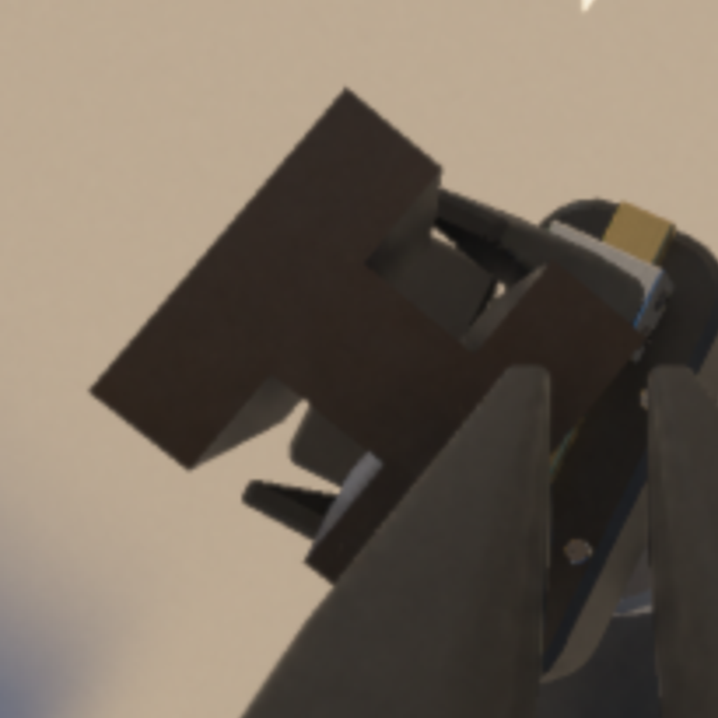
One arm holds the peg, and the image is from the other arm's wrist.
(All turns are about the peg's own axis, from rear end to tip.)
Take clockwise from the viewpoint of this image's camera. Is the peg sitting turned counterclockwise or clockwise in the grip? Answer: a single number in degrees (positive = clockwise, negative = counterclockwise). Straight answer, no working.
13
